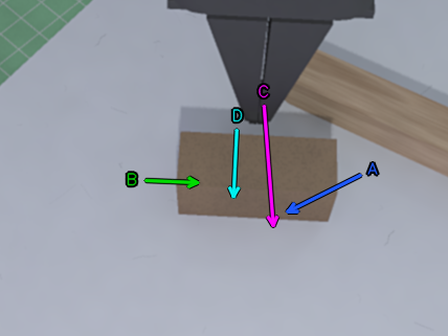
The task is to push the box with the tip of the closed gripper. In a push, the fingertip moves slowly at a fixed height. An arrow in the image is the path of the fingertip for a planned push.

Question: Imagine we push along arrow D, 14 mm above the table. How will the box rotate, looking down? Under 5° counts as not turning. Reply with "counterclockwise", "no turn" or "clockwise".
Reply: counterclockwise

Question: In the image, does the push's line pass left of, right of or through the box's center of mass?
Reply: Left of it

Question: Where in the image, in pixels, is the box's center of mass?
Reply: (255, 177)

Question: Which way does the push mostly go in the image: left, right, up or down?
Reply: down

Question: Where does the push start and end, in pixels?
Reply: From (236, 130) to (233, 196)
